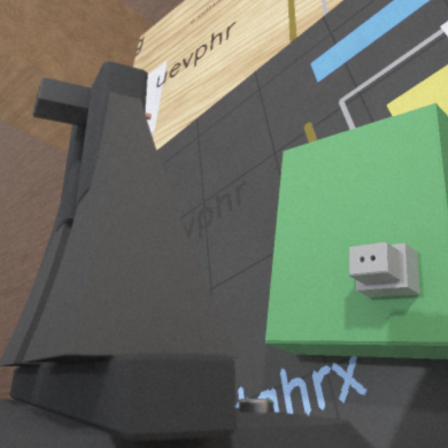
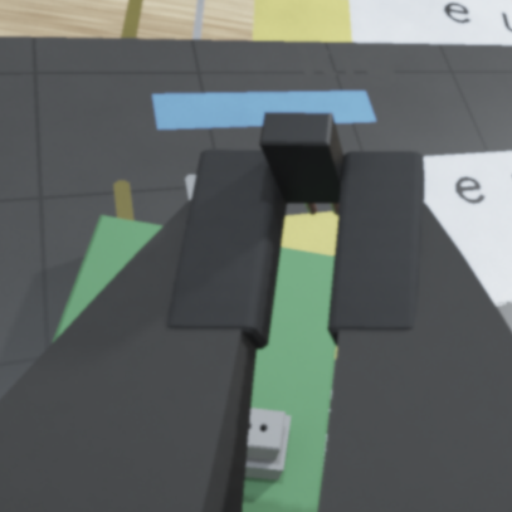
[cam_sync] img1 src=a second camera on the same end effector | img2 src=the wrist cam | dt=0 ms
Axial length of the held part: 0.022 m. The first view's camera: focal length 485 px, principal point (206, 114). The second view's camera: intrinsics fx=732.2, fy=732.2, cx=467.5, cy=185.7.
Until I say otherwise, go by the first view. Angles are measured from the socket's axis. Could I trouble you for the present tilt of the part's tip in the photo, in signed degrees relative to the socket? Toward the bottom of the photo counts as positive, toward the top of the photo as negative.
-19.4°
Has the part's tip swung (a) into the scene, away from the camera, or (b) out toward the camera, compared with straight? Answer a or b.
b
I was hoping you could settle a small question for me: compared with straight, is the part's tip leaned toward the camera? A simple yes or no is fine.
Yes
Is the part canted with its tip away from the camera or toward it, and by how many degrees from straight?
Tip toward the camera, 9.0°
